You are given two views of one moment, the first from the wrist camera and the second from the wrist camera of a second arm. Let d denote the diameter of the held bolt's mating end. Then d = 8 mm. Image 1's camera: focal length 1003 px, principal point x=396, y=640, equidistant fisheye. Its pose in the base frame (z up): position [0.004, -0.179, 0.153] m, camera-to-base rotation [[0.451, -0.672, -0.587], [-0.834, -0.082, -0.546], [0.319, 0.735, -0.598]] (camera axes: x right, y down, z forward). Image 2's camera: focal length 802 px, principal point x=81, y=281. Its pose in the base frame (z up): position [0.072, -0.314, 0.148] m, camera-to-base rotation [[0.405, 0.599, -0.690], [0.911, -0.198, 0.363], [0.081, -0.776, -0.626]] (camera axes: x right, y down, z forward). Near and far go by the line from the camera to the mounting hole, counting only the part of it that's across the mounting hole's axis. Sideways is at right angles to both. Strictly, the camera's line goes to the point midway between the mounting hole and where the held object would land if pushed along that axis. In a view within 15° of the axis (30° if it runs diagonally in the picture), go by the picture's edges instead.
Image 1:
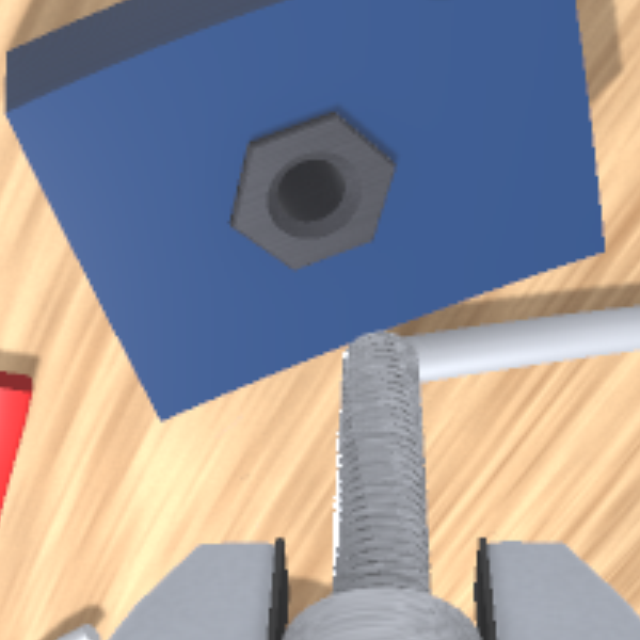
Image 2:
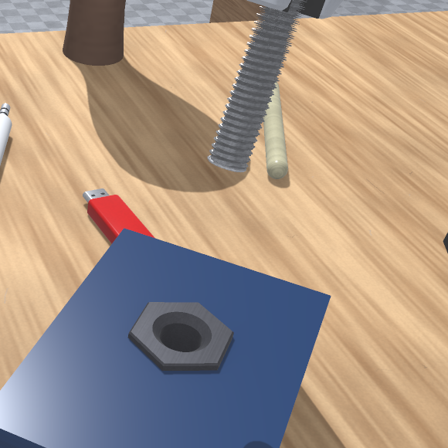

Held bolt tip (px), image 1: x=380, y=361
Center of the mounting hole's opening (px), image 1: x=315, y=196
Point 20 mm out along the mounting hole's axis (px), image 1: x=358, y=263
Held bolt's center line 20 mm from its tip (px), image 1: x=381, y=494
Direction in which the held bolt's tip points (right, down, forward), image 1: [-0.01, -0.78, 0.63]
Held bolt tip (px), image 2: x=226, y=165
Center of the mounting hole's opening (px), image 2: x=182, y=331
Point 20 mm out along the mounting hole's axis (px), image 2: x=197, y=258
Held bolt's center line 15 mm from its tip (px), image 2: x=253, y=88
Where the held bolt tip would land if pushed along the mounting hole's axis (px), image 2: x=191, y=322
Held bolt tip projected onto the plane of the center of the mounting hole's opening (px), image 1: x=286, y=200
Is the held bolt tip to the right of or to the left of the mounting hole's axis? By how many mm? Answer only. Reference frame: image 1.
3.5 mm left
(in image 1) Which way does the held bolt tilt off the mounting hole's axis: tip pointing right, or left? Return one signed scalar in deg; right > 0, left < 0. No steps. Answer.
16
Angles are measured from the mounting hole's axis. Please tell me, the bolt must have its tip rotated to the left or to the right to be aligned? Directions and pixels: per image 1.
To the left.
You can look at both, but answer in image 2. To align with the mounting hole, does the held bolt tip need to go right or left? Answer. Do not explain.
Left
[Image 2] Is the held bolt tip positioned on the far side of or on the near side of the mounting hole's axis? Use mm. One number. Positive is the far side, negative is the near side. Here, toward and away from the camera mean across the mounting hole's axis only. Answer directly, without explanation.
3.5
